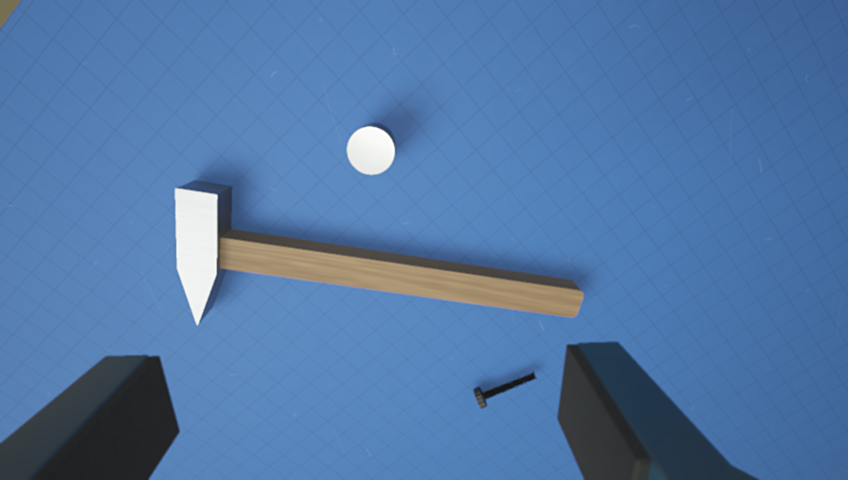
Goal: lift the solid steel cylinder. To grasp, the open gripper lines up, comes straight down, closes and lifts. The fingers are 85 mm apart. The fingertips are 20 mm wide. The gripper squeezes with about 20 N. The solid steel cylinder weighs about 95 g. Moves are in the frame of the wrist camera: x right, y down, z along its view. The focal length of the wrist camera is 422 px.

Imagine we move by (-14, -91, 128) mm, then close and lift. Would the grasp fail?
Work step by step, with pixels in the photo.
Open fingertips: (291, 129) and (454, 127)
Their height above the table: 18 mm
Way in: clear.
The fingers overlap it by 10 mm from their tips.
Width at the pads: 22 mm
Once gripped, the pads press on it about 5° from head-on.
Weight: about 95 g
Center of mass: (372, 147), 7 mm horizontally from the middle of where it's gripped
The pads can hold that.
Answer: No

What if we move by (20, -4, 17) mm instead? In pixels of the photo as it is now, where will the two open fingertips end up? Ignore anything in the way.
(288, 355) and (616, 345)

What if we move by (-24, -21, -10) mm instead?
(17, 304) and (458, 293)

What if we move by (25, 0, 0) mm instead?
(286, 394) and (672, 382)

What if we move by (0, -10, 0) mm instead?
(171, 347) and (560, 336)
